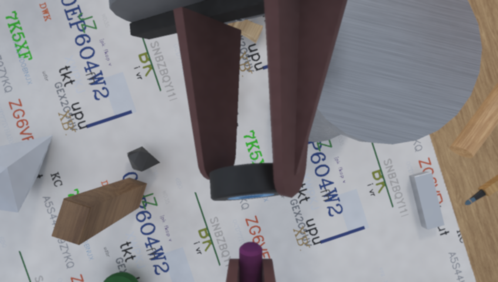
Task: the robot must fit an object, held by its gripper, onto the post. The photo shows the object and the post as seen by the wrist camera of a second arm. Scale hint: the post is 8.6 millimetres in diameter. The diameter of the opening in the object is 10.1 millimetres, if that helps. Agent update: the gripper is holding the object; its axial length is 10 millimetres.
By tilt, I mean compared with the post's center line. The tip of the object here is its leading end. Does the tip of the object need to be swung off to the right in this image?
No.
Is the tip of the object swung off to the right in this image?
Yes.
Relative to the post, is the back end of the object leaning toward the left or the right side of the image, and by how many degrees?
Toward the left side, 5.5 degrees
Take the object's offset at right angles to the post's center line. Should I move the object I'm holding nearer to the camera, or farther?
I should move it nearer.
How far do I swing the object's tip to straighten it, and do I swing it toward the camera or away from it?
24.8°, away from the camera
